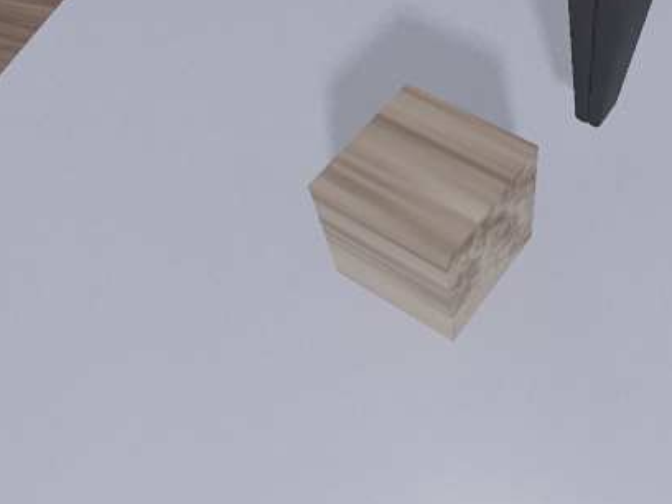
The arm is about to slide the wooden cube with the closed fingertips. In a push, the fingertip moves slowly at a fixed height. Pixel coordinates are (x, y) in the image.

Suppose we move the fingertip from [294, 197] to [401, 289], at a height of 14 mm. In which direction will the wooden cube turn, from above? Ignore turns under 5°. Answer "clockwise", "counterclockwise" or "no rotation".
counterclockwise
